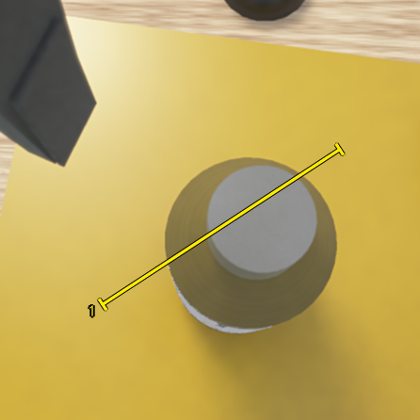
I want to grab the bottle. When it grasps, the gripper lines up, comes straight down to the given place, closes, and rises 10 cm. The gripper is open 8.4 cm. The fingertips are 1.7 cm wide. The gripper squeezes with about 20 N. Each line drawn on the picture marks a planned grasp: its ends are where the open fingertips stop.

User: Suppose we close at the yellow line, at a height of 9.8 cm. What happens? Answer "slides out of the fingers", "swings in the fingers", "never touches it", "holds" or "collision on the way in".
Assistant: holds
